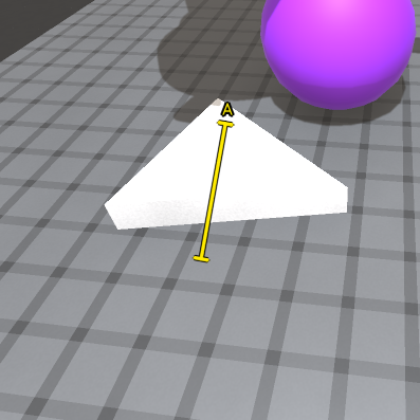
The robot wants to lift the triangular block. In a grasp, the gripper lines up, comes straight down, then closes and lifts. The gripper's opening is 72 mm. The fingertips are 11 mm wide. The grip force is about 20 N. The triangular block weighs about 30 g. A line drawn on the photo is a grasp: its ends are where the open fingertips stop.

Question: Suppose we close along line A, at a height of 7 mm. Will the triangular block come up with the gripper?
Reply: No.
